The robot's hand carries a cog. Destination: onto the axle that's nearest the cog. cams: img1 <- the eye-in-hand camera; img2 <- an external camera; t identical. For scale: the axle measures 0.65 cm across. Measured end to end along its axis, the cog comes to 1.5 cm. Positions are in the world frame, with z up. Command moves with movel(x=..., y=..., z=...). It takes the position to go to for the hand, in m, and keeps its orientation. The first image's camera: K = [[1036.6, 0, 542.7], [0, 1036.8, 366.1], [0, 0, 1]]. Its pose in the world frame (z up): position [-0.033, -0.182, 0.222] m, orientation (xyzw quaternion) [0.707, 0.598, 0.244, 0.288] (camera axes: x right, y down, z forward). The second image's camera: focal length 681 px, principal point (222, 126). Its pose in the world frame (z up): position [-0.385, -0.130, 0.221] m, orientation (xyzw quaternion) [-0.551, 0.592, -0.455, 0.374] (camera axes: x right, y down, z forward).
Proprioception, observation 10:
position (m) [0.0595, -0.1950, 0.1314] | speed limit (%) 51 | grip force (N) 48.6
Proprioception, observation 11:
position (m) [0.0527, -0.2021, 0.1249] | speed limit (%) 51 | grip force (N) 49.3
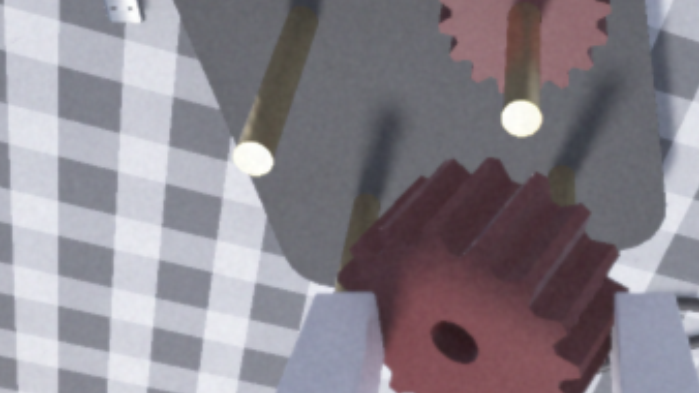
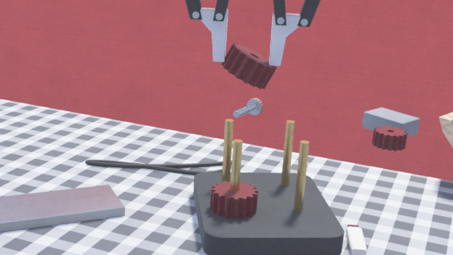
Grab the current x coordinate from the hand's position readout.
0.0527 m
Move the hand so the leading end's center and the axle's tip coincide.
movel(x=0.0590, y=-0.2027, z=0.0769)
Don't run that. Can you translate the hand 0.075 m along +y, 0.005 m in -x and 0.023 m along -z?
movel(x=0.0477, y=-0.1271, z=0.1019)
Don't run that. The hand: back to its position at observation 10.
movel(x=0.0595, y=-0.1950, z=0.1314)
